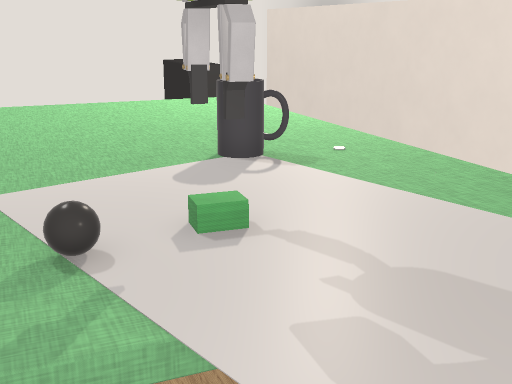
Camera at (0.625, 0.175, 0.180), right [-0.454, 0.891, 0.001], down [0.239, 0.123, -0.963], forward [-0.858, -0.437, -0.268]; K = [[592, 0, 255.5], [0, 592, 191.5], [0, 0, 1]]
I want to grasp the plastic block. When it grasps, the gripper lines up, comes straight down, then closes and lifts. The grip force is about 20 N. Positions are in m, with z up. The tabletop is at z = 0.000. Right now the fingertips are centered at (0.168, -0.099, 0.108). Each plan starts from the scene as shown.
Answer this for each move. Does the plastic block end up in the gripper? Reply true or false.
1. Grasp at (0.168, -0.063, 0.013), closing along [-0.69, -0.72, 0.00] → false
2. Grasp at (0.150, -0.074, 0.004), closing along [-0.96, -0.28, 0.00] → false
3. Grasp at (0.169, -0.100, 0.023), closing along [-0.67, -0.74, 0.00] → true
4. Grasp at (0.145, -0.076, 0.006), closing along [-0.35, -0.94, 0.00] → false
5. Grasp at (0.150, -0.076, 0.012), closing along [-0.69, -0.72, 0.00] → true
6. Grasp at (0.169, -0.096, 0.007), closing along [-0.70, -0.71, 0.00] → true
